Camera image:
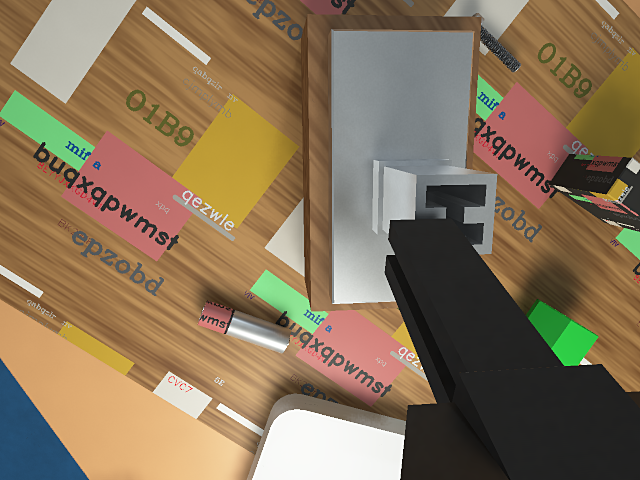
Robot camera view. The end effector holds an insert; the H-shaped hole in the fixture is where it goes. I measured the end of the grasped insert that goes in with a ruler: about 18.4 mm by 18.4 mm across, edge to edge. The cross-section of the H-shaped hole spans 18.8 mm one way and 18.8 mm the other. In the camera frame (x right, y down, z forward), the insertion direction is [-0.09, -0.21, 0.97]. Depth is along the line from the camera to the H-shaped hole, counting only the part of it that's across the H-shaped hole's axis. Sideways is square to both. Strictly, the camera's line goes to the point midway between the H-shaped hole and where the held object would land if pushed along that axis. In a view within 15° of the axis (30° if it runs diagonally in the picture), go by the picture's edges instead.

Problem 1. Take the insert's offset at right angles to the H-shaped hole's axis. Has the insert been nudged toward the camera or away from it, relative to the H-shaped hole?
Toward it

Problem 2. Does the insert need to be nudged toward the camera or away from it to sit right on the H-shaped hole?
Away from it

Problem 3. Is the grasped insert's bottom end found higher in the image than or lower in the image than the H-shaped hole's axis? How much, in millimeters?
lower, 14 mm

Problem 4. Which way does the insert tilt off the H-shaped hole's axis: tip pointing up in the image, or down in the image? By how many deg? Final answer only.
up, 14°

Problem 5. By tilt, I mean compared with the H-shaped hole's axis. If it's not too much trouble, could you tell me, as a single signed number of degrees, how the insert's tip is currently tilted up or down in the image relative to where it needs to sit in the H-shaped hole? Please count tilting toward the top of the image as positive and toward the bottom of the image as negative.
+14°

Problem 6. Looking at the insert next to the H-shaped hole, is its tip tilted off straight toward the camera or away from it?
Its tip is tilted off toward the camera.

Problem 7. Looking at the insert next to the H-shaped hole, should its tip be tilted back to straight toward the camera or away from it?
Its tip should be tilted back away from the camera.

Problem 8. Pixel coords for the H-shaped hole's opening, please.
[455, 215]

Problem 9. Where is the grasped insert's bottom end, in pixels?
[417, 246]

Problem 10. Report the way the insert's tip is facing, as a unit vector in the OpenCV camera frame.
[-0.10, -0.49, 0.87]

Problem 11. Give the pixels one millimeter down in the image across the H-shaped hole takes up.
3.3

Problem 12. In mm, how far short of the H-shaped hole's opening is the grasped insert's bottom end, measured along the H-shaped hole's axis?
3 mm

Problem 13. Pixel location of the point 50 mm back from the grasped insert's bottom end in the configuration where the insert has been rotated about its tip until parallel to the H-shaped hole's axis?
[490, 303]

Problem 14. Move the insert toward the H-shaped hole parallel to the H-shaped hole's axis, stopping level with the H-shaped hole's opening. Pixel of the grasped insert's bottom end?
[414, 244]
